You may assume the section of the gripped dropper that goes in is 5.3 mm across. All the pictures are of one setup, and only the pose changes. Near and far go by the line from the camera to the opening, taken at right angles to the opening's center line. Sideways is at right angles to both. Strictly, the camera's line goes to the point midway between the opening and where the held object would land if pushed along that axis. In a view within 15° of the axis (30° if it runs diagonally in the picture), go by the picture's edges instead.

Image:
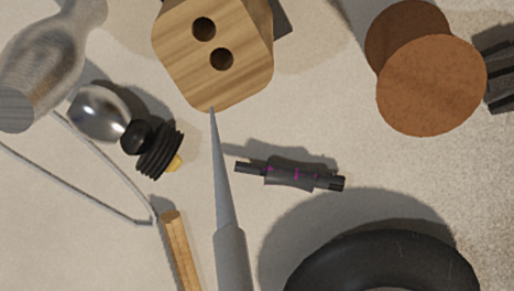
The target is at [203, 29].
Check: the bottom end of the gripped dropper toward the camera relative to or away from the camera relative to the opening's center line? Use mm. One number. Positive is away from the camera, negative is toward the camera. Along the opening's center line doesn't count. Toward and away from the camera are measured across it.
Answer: +0.3

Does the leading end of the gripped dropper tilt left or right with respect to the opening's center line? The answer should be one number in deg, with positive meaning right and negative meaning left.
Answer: -11

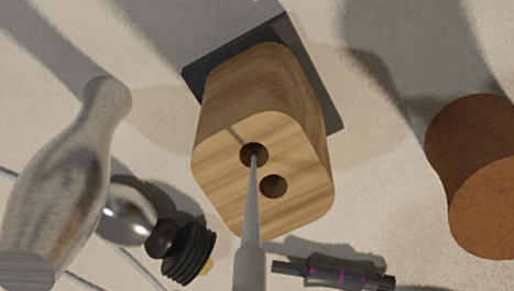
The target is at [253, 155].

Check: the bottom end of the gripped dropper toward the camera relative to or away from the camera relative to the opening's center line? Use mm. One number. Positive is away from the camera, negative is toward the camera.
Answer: 0.0

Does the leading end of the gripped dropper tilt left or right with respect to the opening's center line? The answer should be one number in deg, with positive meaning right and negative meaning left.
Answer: 0

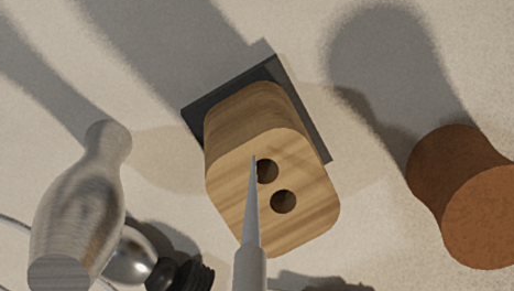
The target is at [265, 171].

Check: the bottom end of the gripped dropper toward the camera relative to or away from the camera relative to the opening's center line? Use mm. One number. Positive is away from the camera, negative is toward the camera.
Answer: -9.9

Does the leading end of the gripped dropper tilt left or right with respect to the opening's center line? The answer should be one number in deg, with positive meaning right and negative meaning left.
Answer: +7

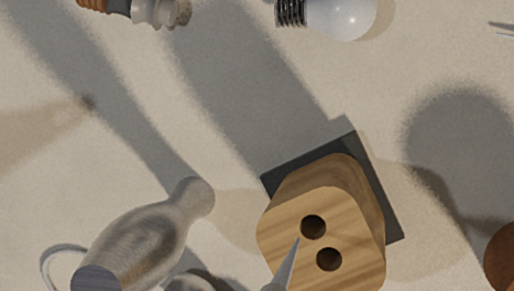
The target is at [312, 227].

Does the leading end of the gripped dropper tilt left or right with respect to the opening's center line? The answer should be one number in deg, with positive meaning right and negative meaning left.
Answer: +1

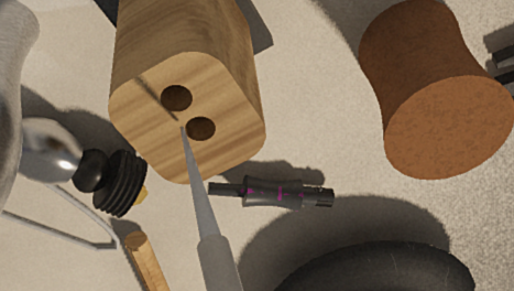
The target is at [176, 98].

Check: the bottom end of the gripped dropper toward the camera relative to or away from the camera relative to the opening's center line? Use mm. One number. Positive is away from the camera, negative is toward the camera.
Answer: +8.6

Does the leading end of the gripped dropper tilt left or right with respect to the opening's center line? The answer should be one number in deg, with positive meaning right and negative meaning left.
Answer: -8

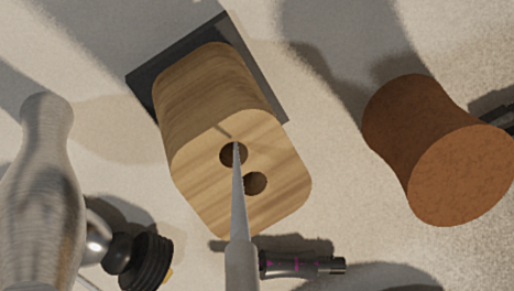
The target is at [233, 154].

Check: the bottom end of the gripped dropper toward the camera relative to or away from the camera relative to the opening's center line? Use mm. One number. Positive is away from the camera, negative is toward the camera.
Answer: -4.1

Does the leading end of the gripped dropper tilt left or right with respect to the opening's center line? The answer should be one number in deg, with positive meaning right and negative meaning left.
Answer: +11

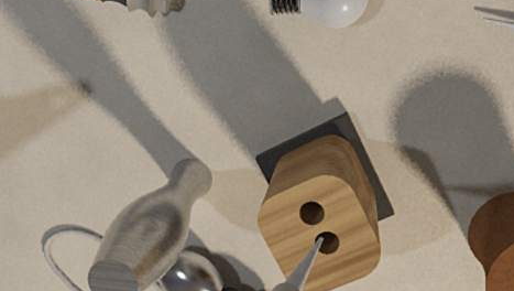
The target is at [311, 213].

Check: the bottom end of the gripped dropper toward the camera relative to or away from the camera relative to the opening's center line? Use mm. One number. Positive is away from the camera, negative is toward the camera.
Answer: -2.4

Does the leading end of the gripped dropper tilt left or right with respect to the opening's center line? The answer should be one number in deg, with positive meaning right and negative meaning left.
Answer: +8

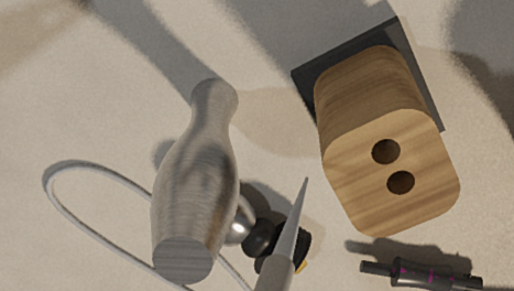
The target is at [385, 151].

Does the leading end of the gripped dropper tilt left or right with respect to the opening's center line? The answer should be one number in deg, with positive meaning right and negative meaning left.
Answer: +9
